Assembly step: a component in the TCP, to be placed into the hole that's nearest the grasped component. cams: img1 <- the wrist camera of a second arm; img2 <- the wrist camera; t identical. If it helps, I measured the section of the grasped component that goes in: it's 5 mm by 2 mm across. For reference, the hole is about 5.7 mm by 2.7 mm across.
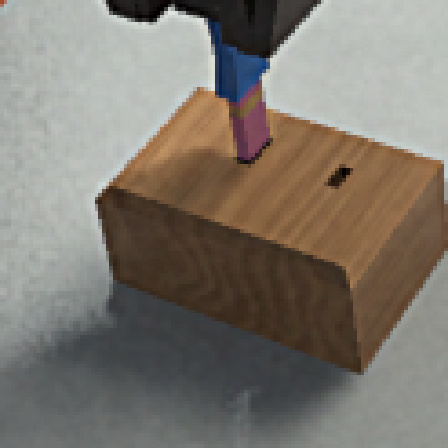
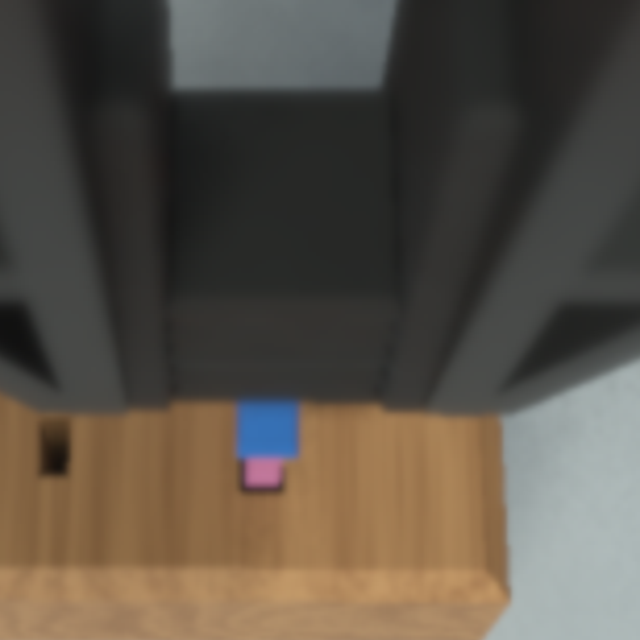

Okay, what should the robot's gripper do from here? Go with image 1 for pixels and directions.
It's lined up and straight, so guide it straight in.
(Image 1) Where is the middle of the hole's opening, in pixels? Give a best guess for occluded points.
(254, 149)
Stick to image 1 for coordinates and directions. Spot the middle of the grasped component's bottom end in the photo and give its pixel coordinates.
(253, 148)
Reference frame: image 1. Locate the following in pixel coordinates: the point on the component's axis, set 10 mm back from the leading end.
(244, 88)
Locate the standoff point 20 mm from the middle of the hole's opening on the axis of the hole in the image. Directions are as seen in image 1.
(234, 26)
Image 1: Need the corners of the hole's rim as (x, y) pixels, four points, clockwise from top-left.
(256, 132), (274, 138), (251, 165), (233, 160)
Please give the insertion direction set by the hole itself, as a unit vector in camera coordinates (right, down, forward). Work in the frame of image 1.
[0.10, 0.85, 0.51]
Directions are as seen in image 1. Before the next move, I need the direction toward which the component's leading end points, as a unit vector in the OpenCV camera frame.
[0.10, 0.85, 0.51]
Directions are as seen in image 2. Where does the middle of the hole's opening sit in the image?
(261, 448)
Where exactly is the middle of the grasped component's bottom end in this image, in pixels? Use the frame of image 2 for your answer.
(262, 447)
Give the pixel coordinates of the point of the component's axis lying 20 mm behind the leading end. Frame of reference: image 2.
(271, 334)
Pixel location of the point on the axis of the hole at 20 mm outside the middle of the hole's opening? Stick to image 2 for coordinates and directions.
(272, 335)
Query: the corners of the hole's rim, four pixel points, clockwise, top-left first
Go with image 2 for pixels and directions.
(239, 404), (283, 404), (283, 492), (239, 492)
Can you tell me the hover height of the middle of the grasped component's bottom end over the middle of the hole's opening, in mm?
0.2
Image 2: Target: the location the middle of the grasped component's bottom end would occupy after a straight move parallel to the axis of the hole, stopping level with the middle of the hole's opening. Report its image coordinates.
(262, 448)
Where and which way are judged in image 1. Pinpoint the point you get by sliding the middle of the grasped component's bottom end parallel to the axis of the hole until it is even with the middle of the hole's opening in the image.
(253, 149)
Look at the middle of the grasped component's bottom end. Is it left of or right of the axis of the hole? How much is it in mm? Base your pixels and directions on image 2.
0.0 mm
